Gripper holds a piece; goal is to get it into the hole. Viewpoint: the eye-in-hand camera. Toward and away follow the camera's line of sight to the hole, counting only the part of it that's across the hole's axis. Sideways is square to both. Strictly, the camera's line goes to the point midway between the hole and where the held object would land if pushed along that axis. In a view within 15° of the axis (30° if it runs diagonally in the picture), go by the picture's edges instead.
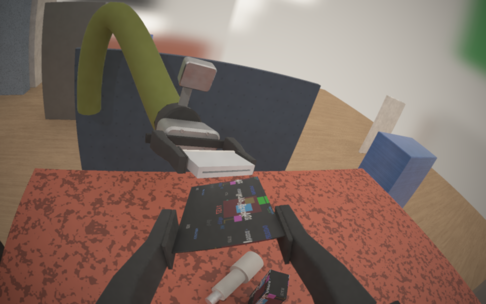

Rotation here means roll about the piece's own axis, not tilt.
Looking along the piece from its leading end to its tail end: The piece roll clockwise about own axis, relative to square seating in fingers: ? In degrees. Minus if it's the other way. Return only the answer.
8
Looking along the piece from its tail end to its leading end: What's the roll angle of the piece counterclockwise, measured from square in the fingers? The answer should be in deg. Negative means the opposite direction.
8
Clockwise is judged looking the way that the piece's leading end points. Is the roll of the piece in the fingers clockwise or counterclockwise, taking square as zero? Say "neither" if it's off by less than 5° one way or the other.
Counterclockwise
